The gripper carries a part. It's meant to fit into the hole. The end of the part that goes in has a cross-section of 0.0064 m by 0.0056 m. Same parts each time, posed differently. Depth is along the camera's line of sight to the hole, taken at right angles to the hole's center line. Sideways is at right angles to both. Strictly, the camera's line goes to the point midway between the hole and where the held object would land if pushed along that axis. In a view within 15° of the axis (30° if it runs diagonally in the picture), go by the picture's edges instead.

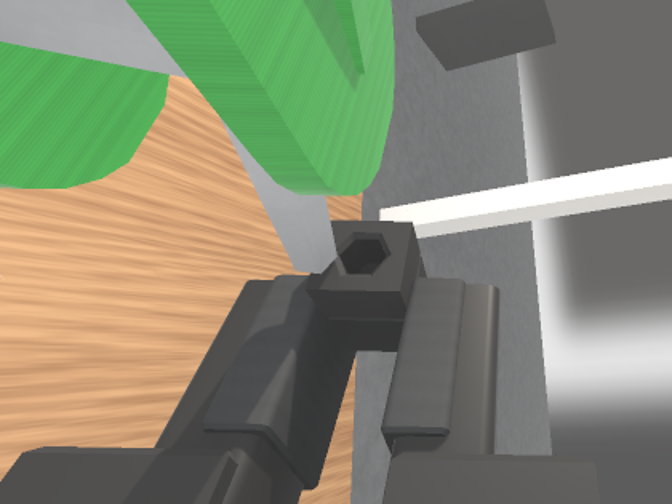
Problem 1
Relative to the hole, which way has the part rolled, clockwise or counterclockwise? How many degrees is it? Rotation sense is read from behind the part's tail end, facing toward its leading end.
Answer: 0°

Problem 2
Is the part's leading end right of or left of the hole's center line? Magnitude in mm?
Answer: 5.6 mm left
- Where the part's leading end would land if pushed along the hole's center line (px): (315, 257)

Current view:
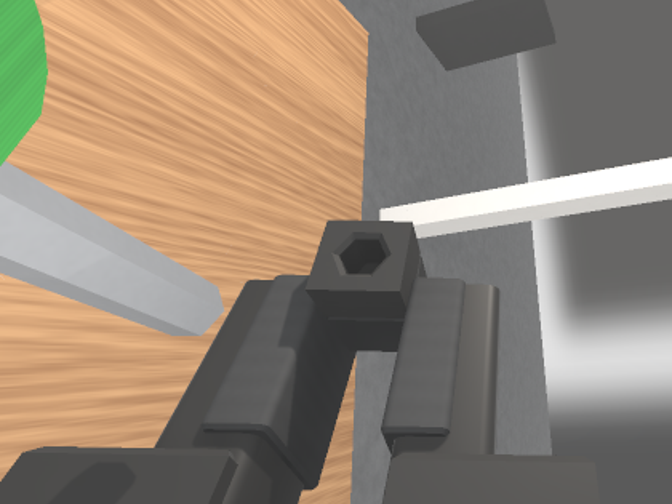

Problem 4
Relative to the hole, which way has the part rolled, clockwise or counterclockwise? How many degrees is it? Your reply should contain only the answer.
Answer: 0°

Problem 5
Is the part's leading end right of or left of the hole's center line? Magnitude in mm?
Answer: 18.7 mm left
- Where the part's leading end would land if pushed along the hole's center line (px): (228, 336)
